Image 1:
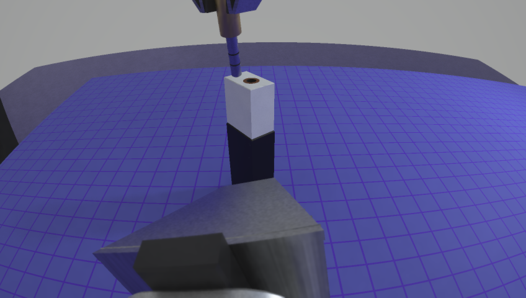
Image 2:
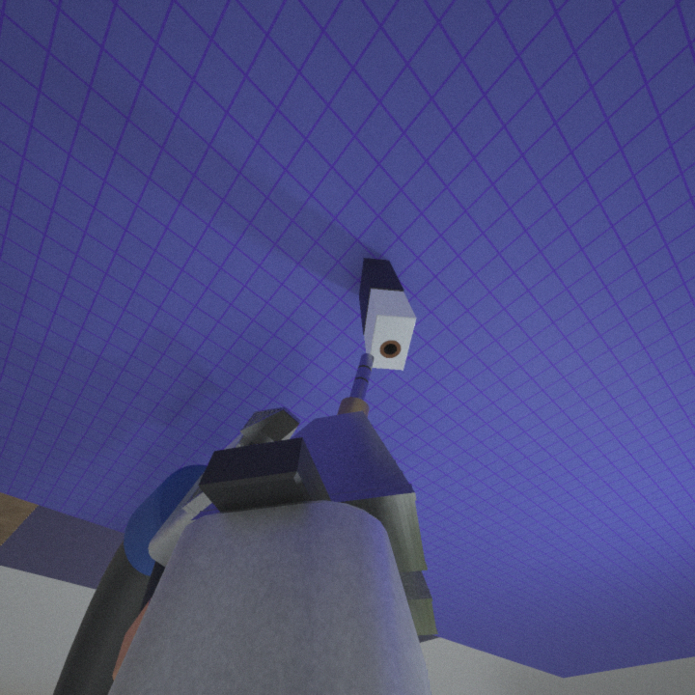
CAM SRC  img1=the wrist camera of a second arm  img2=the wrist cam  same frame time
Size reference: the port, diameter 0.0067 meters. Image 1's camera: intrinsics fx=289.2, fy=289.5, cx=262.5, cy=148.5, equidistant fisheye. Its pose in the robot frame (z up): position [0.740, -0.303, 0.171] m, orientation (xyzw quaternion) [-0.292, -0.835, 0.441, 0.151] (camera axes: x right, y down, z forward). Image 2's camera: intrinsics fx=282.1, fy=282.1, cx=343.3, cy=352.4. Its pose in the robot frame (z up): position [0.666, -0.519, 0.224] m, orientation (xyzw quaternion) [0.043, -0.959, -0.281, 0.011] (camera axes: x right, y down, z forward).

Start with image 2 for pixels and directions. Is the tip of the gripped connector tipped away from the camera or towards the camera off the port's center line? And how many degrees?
towards, 7 degrees

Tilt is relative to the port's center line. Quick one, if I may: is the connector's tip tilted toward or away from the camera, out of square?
Toward

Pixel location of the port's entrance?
[390, 349]

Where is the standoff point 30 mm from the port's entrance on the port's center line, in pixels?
[400, 387]

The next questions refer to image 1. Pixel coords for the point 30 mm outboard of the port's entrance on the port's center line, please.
[250, 35]

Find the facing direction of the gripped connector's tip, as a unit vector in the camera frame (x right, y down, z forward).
[0.05, 0.62, 0.78]

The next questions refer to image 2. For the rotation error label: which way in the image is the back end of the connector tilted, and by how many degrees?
Left, 16°

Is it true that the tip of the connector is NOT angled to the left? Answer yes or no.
yes

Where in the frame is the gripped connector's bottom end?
[367, 356]

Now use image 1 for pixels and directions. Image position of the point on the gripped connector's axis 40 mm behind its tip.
[228, 16]

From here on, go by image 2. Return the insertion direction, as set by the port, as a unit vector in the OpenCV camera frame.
[0.00, -0.54, 0.84]

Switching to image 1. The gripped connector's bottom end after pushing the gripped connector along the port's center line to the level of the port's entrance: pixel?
[237, 85]

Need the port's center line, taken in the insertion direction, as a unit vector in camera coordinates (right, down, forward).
[0.01, 0.82, 0.57]

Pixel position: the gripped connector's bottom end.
[236, 75]

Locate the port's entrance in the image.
[251, 80]

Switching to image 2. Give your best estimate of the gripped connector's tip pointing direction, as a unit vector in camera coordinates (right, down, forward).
[0.24, -0.66, 0.71]

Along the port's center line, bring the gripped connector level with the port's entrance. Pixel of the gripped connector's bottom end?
[367, 349]

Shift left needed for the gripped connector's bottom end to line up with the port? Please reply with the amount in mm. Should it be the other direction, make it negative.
-11.4

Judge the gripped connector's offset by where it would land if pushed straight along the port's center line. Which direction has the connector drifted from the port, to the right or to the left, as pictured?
It has drifted to the left.

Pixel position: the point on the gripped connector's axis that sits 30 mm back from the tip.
[354, 406]
